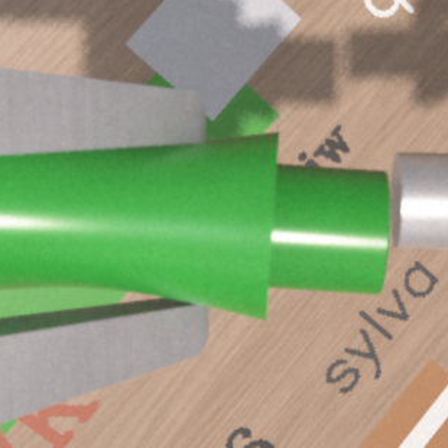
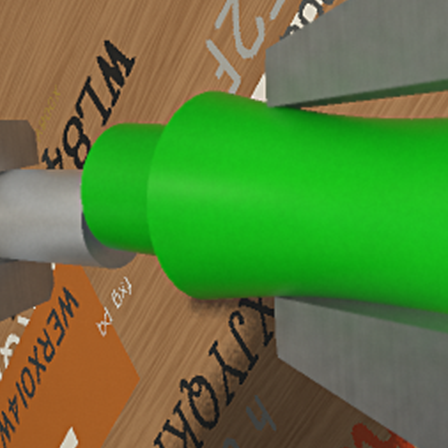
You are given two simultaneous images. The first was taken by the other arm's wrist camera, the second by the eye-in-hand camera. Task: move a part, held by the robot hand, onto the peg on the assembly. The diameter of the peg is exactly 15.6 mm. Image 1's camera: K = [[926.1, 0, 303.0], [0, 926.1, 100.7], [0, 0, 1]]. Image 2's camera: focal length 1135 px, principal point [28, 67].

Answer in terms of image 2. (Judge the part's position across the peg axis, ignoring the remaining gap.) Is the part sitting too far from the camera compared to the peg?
No
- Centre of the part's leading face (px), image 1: [382, 232]
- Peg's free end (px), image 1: [396, 199]
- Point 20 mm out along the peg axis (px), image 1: [273, 197]
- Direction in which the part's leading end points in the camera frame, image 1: [1.00, 0.07, 0.02]
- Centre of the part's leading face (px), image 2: [123, 186]
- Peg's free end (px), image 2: [115, 219]
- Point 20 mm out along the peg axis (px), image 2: [217, 225]
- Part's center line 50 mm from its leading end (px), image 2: [423, 214]
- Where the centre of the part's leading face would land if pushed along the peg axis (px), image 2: [113, 185]
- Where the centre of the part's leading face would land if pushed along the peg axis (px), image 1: [395, 232]
